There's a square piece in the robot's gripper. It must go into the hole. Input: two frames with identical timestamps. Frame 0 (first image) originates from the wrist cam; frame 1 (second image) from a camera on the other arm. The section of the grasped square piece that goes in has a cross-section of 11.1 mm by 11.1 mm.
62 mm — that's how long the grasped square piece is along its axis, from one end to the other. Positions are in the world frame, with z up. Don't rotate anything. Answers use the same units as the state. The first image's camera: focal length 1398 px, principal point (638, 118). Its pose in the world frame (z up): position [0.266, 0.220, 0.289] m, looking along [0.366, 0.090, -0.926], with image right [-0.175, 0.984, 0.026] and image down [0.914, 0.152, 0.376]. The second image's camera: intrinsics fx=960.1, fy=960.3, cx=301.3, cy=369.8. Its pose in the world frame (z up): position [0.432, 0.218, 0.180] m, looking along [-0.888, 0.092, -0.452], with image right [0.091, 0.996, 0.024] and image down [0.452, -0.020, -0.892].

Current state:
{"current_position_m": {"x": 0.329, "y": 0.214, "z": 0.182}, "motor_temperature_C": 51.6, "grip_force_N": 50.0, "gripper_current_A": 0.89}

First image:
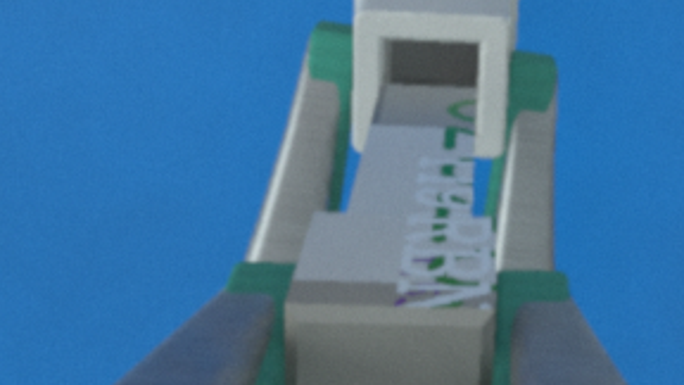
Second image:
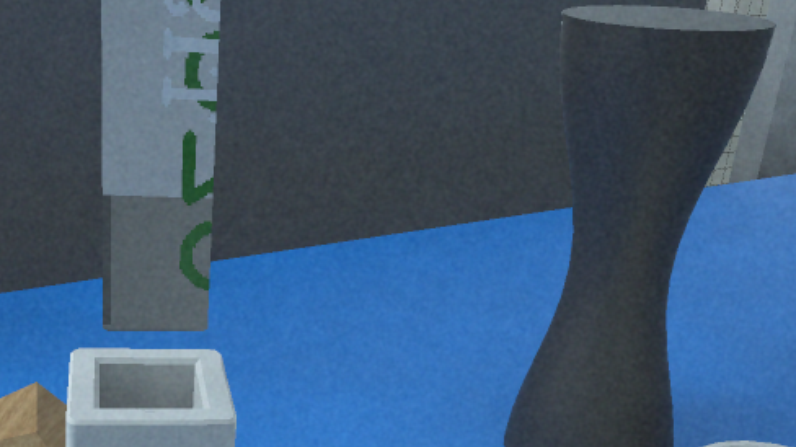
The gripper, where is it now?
{"x": 0.329, "y": 0.214, "z": 0.182}

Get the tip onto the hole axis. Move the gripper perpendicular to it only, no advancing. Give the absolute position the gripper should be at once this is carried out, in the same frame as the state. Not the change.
{"x": 0.327, "y": 0.214, "z": 0.182}
